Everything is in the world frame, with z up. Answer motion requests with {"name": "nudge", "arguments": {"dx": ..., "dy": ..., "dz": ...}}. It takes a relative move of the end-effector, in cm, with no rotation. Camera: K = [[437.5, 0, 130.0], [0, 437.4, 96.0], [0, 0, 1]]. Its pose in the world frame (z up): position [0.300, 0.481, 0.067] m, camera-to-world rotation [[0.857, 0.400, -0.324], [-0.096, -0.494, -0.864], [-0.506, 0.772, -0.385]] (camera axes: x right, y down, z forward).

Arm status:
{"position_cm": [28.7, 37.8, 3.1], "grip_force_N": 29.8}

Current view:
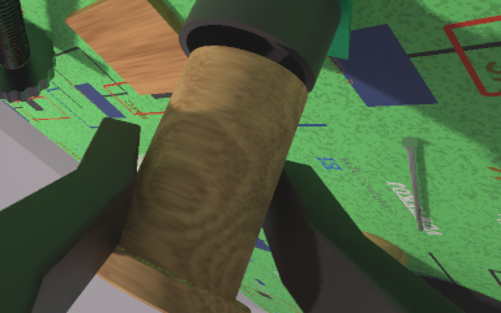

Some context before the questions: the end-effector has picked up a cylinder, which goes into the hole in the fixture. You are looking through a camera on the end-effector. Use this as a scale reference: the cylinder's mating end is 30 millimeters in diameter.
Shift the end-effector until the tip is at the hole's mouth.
{"name": "nudge", "arguments": {"dx": -0.3, "dy": 0.0, "dz": -0.4}}
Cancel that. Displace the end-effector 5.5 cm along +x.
{"name": "nudge", "arguments": {"dx": 5.5, "dy": 0.0, "dz": 0.0}}
